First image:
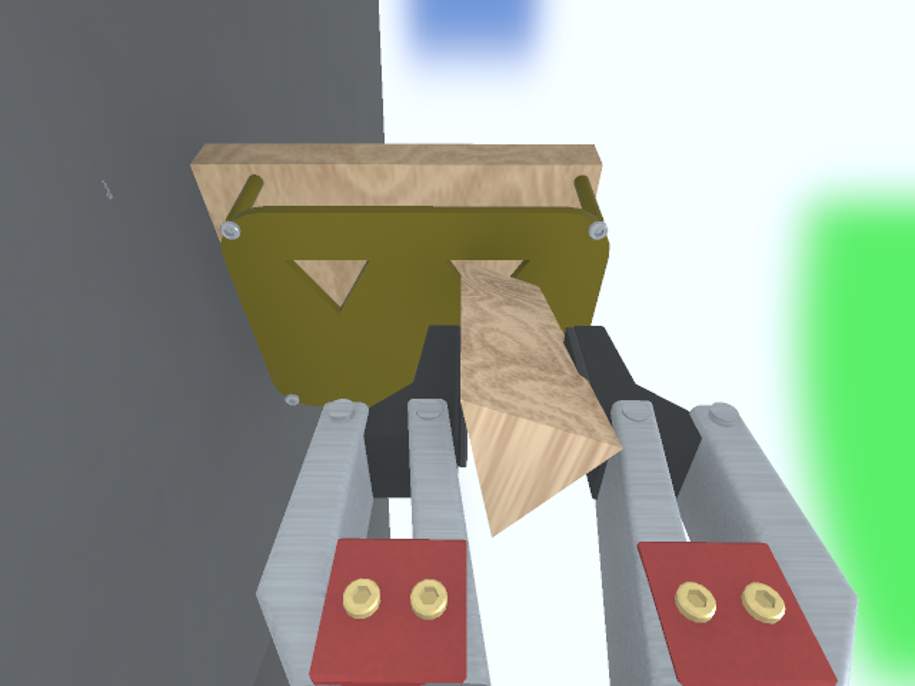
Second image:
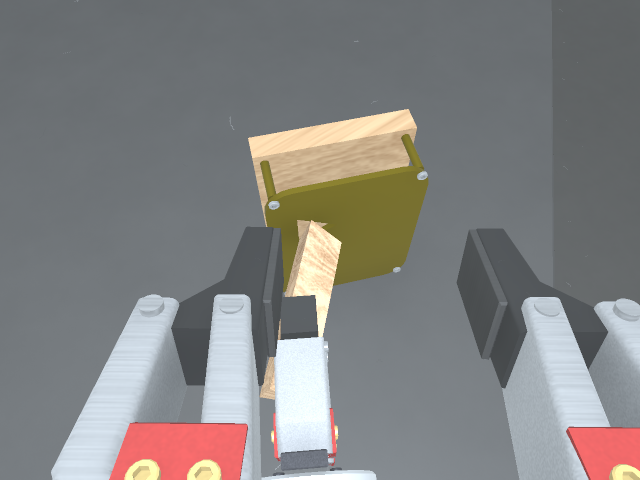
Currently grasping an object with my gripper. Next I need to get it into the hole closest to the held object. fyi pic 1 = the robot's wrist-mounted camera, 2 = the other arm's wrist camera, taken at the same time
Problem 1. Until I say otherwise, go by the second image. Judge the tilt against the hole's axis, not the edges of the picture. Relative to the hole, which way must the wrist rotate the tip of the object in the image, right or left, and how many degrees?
Left, 24 degrees

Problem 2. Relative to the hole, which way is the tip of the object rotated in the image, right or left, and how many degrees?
Right, 24 degrees

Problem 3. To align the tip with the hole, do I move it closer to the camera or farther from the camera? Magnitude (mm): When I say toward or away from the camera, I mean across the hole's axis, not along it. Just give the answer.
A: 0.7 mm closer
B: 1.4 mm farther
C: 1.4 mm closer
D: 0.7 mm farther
B

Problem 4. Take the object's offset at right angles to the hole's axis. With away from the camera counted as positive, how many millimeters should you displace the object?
1.4 mm

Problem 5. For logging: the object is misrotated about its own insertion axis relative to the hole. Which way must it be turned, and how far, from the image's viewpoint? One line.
counterclockwise 18 degrees

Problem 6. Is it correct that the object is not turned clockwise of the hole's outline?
No
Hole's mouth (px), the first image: [486, 279]
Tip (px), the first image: [492, 295]
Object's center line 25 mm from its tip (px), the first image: [497, 321]
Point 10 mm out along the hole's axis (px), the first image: [488, 300]
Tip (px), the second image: [317, 234]
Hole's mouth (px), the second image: [311, 229]
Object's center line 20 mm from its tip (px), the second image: [310, 265]
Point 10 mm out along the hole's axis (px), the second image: [315, 244]
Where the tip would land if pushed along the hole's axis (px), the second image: [315, 227]
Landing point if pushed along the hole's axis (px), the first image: [491, 285]
